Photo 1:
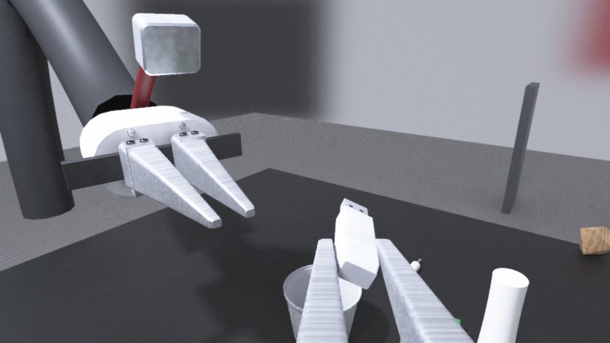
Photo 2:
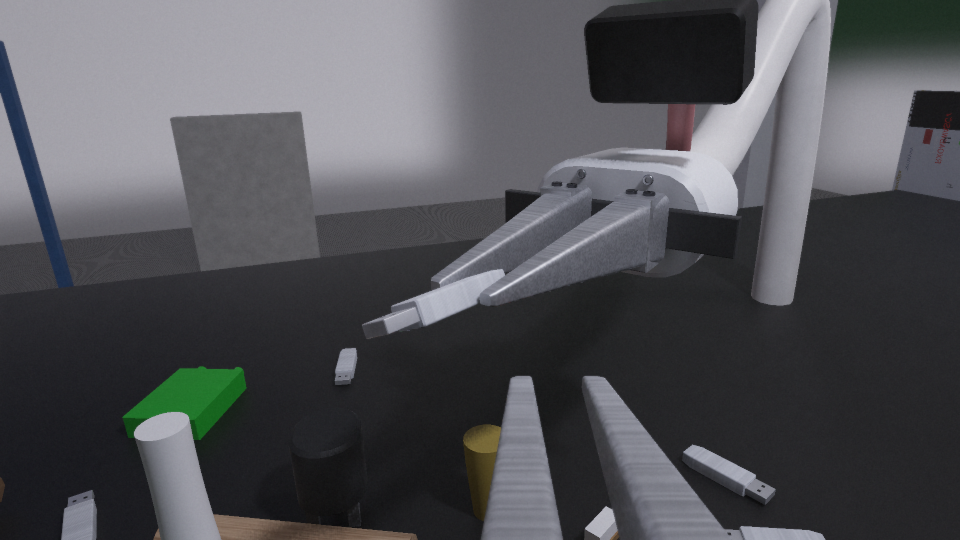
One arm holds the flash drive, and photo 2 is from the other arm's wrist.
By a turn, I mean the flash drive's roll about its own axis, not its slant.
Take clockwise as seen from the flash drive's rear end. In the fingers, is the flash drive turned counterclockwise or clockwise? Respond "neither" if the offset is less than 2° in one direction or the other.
clockwise

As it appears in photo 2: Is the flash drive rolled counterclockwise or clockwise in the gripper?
counterclockwise

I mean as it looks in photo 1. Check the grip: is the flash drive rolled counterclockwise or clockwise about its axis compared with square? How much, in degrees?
24.1° clockwise

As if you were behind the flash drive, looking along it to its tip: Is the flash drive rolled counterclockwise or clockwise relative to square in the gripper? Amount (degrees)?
24.1° clockwise
